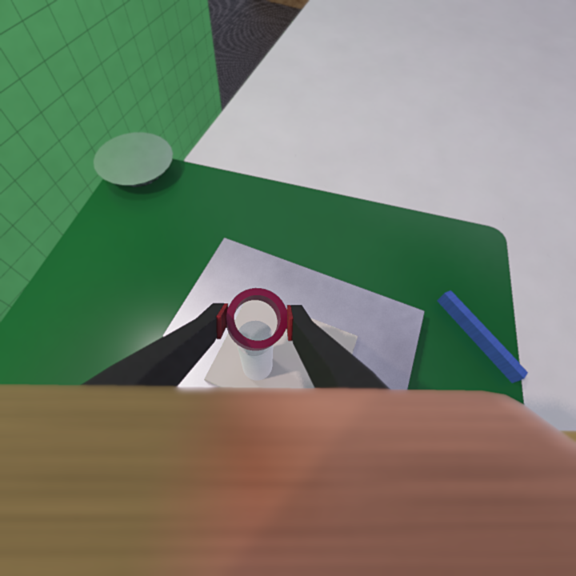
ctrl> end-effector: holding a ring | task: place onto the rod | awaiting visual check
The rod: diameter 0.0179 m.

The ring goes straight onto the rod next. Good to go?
No. Tilt the ring's top 7° left and 12° farther from the camera, pivoting on its lower end. Shift the ring 1 mm left and 1 mm closer to the camera. Then push it straight on.

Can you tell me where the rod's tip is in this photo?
(254, 337)

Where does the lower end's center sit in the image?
(255, 321)

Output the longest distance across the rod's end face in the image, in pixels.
38

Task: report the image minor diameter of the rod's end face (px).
35

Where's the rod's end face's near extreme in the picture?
(256, 355)

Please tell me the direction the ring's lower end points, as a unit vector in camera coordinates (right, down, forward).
[-0.20, 0.29, 0.94]

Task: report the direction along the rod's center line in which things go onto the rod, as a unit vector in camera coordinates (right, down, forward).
[-0.05, 0.48, 0.88]

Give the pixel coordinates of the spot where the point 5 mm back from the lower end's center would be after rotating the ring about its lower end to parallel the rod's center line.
(255, 316)

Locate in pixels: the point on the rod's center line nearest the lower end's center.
(253, 324)

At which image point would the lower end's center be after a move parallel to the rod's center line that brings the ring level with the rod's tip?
(256, 335)

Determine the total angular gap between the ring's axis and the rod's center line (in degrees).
14
